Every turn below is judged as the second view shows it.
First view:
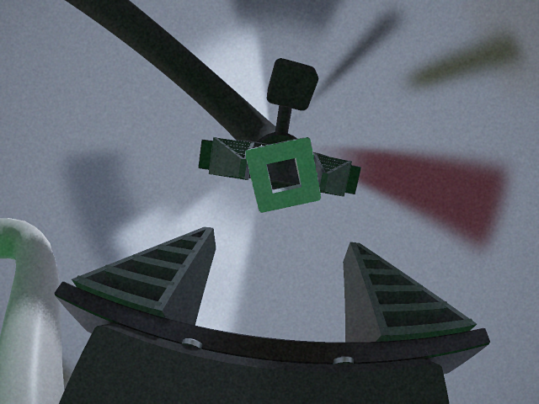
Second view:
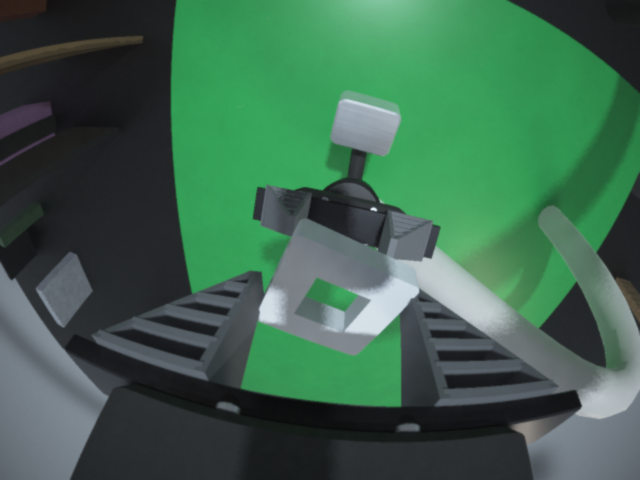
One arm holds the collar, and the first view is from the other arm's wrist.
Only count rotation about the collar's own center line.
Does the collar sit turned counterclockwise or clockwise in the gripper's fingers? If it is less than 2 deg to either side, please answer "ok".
Clockwise
